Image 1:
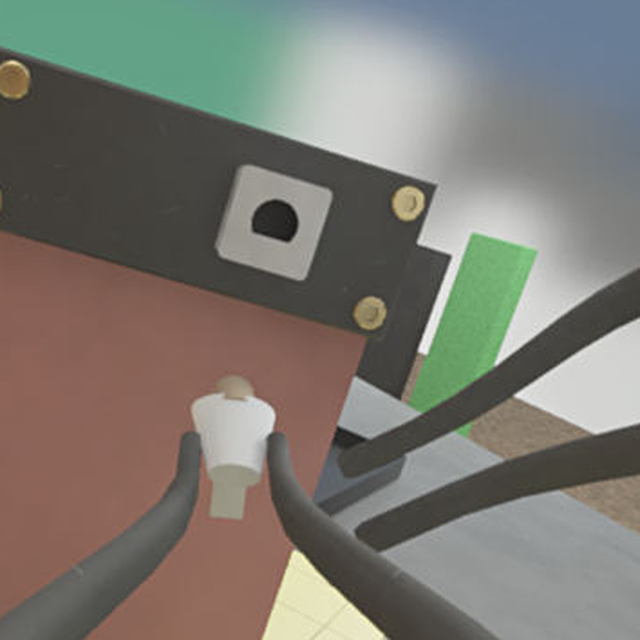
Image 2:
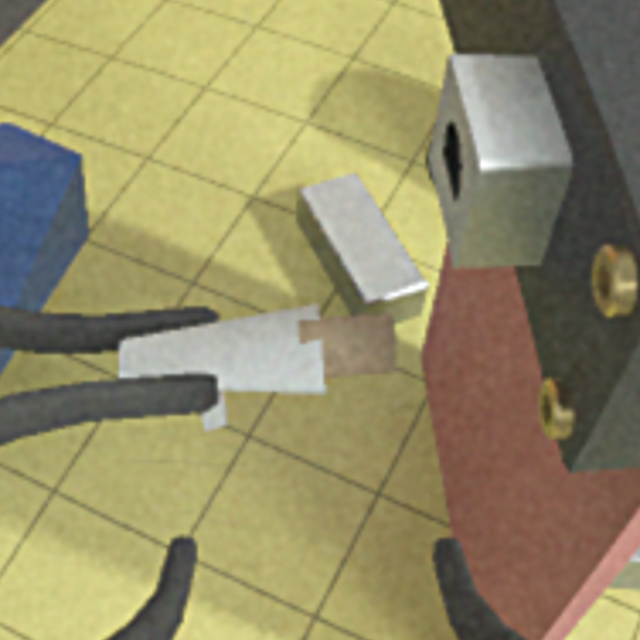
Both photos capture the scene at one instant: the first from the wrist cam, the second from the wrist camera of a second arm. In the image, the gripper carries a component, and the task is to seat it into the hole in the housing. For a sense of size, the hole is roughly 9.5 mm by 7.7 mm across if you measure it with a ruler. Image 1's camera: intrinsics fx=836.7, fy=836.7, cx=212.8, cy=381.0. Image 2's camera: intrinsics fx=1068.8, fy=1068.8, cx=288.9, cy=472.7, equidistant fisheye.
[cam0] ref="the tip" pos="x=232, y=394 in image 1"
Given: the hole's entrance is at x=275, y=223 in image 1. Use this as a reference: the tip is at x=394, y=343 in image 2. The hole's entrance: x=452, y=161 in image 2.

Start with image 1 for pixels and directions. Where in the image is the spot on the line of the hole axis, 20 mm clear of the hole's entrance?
x=289, y=231

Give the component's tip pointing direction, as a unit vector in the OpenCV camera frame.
[0.01, -0.32, 0.95]

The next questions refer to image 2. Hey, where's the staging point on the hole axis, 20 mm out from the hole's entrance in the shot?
x=279, y=167

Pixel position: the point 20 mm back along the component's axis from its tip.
x=252, y=353

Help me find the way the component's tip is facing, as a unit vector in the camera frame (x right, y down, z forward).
[1.00, -0.07, -0.03]

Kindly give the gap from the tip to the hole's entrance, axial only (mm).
3.3

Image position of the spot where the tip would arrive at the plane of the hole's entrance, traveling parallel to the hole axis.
x=417, y=342

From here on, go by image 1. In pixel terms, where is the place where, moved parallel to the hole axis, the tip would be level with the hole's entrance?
x=231, y=390

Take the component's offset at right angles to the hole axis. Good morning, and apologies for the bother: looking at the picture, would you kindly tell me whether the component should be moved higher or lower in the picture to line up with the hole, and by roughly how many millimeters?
Higher, by 33.9 mm

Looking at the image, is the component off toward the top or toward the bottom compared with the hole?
It's off toward the bottom of the image.

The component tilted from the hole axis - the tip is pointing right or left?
right

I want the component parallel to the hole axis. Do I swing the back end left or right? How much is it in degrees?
4° right

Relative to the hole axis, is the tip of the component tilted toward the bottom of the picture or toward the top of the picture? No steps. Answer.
up

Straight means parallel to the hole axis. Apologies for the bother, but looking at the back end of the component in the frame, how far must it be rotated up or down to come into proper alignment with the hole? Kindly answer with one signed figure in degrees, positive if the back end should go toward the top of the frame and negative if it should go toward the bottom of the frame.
+4°

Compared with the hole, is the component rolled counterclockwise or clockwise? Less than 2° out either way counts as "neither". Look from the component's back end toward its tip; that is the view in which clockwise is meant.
counterclockwise

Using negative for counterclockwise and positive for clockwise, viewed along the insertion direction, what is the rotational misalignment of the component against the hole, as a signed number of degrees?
-11°
